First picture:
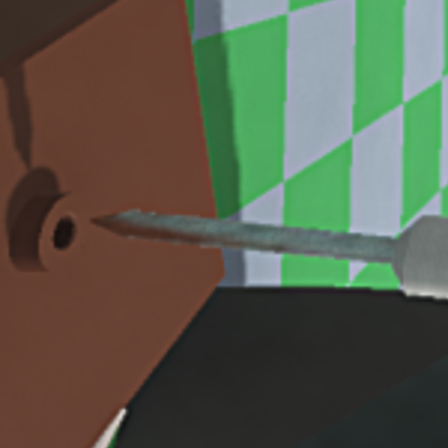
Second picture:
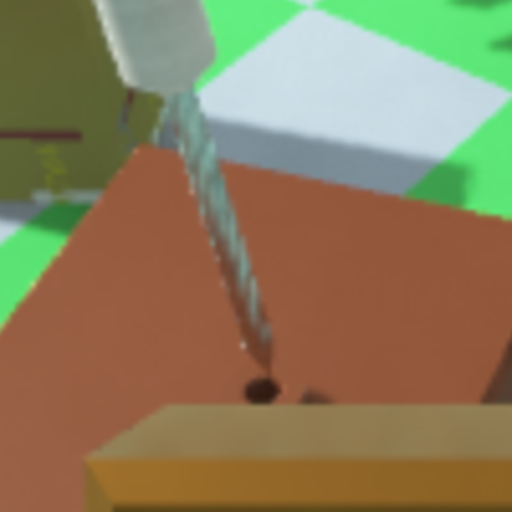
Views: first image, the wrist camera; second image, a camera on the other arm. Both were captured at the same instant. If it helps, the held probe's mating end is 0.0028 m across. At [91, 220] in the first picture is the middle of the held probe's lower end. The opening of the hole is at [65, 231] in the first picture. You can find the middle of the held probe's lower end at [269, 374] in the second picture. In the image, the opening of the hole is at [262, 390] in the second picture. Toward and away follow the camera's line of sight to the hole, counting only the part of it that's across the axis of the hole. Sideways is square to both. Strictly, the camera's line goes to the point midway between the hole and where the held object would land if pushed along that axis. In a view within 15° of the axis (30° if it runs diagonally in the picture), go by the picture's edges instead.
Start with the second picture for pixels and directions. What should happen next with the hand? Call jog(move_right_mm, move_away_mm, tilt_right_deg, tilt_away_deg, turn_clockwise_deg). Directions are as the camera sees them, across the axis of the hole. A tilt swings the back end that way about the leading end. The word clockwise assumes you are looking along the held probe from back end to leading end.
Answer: jog(-1.0, 0.9, 4, -4, 0)
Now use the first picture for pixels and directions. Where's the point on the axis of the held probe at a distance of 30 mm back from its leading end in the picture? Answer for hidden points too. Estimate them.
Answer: [356, 247]
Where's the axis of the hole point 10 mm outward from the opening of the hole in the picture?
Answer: [154, 231]
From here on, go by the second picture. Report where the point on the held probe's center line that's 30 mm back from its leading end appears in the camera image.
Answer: [189, 126]
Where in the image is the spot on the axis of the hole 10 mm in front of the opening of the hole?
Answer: [246, 319]
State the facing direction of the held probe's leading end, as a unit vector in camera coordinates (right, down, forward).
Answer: [0.13, 0.78, 0.61]
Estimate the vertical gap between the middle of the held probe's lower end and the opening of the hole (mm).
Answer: 2.9 mm
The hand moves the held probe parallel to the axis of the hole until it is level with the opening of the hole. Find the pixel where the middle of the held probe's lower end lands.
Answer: [274, 395]
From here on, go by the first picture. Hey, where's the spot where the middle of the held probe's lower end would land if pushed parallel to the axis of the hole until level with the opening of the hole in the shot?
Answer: [65, 220]
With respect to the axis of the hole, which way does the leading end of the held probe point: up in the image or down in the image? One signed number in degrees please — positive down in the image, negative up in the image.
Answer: -5
